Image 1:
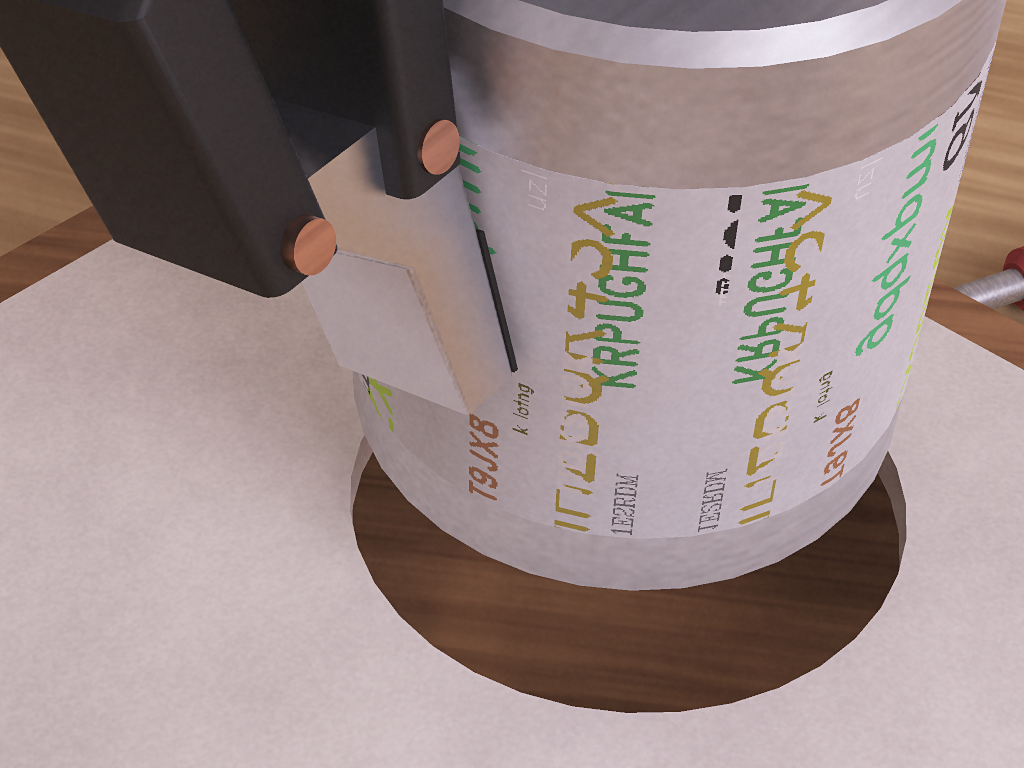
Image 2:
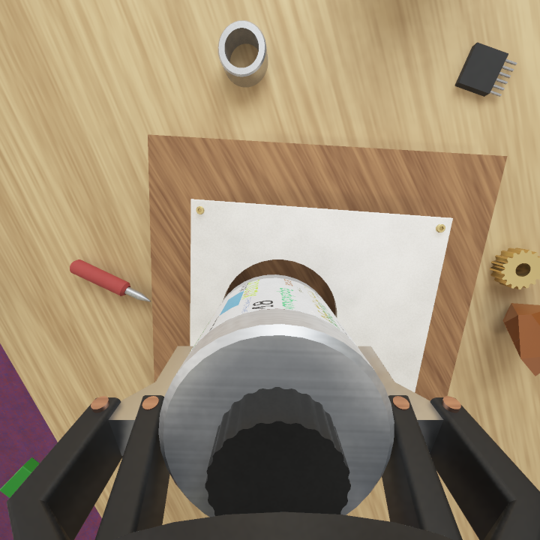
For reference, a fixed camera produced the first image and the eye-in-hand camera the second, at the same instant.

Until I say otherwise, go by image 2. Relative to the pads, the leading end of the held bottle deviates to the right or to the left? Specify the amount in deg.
0 deg
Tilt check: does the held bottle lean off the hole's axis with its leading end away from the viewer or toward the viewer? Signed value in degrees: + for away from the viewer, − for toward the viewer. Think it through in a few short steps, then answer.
If it were straight, the held bottle would be seen about 26° from end-on
It's seen about 22° from end-on
Its tail end leans 26 - 22 = 4° toward the viewer, so its leading end points away from the viewer
=> 4
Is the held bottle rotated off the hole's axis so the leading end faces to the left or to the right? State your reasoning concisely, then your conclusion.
Leading end at (273, 332)
50 mm back along its center line: (275, 388)
If it were straight, that would be at (264, 396)
The difference has a component of 9.4 px to the right
At about 2.89 px/mm, that's 9.4 / 2.89 = 3.3 mm
Its tail end leans asin(3.3 / 50) = 4° that way, so its leading end points to the left
=> left
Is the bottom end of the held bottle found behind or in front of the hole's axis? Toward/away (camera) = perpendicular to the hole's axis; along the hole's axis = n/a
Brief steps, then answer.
Image 2: leading end at (273, 332), hole at (278, 316)
Image 1: leading end at (623, 379), hole at (627, 489)
Let g be the gap along the axis, d the offset away from image 2's camera, and s the offset to the right in image 2
s ≈ -1.8 mm
In image 2 it looks 8.7 mm out along the axis: 0.38 g + 0.92 d + 0.01 s = 8.7
In image 1 it looks 12.6 mm out along the axis: 0.69 g + 0.45 d - 0.56 s = 12.6
Solving: g = 14.5 mm, d = 3.5 mm
=> behind
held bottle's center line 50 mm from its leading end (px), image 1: (656, 36)
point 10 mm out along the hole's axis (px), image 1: (632, 429)
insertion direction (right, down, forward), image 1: [-0.02, 0.73, 0.68]
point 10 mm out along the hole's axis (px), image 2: (277, 323)
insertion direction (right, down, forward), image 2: [0.07, -0.22, 0.97]
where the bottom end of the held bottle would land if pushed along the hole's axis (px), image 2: (274, 321)
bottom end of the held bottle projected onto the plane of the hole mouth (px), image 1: (616, 467)
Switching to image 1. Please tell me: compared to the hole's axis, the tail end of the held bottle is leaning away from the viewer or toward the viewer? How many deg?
toward, 5 deg
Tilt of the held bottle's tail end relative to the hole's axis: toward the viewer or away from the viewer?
toward
